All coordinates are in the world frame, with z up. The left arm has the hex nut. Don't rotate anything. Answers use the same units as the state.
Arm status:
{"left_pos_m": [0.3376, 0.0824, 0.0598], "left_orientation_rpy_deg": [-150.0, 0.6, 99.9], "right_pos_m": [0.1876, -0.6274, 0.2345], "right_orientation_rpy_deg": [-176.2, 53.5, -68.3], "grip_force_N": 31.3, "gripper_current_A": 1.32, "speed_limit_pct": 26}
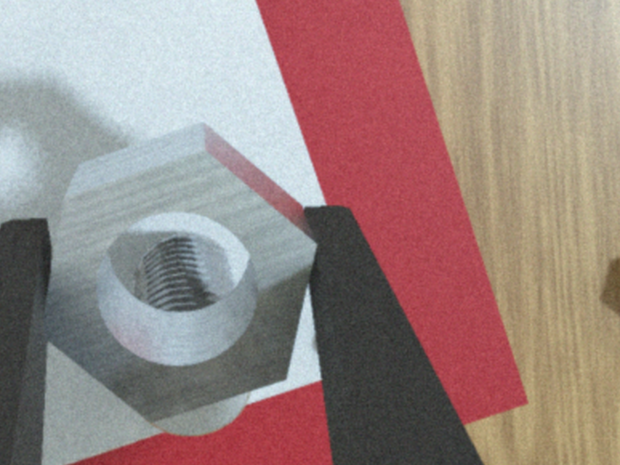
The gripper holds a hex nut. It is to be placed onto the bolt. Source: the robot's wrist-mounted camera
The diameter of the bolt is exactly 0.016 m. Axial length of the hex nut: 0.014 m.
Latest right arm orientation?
[-176.2, 53.5, -68.3]
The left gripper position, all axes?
[0.3376, 0.0824, 0.0598]
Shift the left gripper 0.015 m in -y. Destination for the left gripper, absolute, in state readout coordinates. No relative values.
[0.3376, 0.0674, 0.0598]
